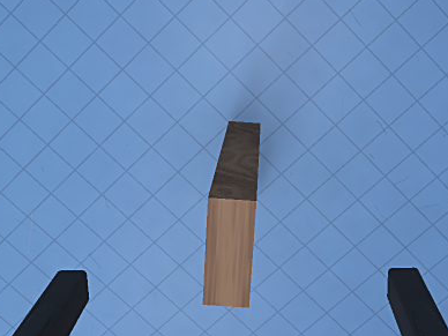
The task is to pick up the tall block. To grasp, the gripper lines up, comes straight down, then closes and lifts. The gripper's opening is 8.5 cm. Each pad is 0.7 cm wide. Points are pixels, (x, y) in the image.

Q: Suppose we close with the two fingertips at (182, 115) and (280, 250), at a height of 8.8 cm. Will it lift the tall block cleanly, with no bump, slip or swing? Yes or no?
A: No
